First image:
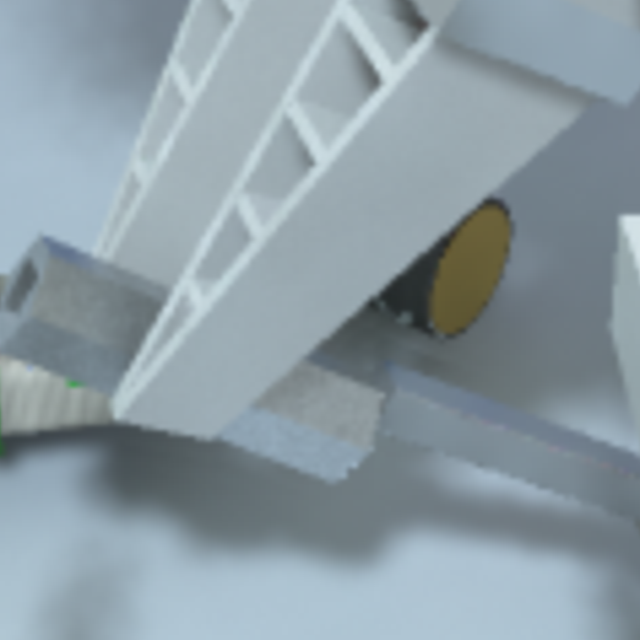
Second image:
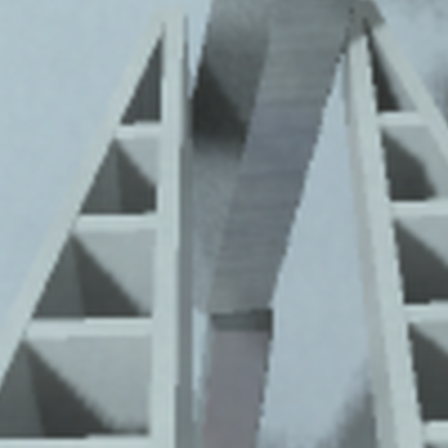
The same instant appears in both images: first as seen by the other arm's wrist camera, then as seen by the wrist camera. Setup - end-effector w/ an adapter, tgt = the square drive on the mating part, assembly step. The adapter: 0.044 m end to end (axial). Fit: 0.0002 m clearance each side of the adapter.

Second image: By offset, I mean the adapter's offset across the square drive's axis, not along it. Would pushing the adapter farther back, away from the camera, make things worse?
Yes

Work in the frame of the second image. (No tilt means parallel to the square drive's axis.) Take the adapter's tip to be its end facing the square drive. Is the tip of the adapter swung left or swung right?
It's swung left.

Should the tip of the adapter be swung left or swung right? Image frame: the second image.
It should be swung right.

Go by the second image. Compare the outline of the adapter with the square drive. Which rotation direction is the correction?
Clockwise

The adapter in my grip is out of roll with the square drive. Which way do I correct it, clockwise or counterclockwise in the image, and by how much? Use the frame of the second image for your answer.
Clockwise, by 13°.

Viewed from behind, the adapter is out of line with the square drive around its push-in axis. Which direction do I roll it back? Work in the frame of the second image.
Clockwise

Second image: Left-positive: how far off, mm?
2.7 mm

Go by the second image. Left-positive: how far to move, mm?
-2.7 mm
